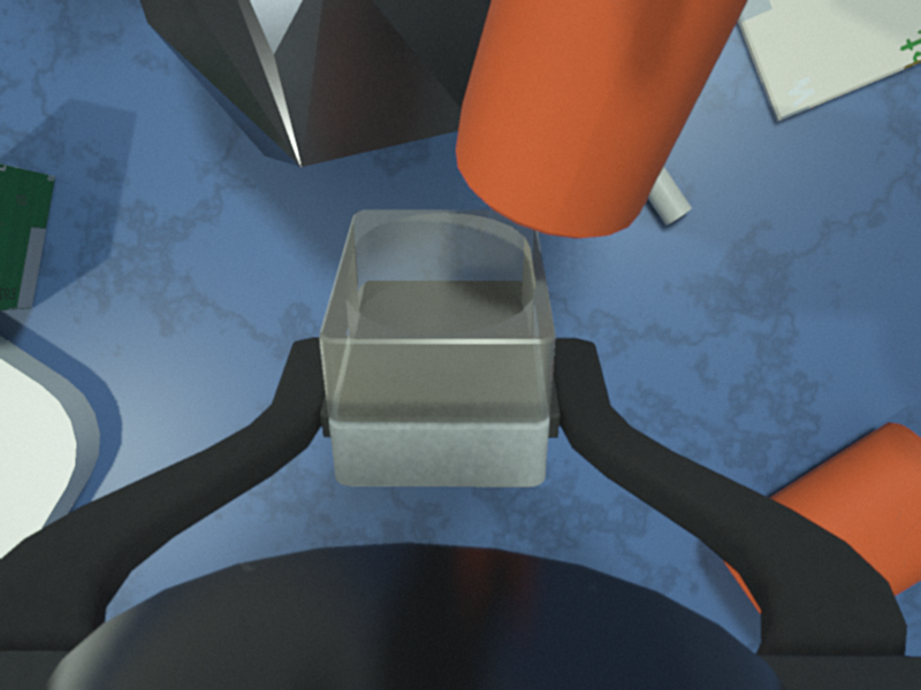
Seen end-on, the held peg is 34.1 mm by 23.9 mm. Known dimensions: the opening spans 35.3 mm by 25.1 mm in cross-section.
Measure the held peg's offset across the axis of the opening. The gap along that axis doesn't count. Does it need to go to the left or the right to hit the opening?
left
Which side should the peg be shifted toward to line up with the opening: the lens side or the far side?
the lens side
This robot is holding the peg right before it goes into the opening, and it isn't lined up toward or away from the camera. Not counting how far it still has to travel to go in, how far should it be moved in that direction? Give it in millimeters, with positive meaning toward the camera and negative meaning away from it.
+1 mm
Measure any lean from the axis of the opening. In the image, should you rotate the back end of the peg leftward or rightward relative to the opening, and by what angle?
Leftward, 15°
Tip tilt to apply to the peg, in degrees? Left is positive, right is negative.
-15°
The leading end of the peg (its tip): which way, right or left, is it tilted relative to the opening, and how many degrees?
Left, 15°
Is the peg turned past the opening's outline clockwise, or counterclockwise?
clockwise
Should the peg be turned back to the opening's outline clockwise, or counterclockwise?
counterclockwise
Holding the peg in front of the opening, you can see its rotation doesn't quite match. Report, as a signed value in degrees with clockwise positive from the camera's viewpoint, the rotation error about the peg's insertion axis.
+2 degrees
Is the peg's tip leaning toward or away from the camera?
It's leaning away from the camera.
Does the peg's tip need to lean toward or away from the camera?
It needs to lean toward the camera.
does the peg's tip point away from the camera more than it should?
yes
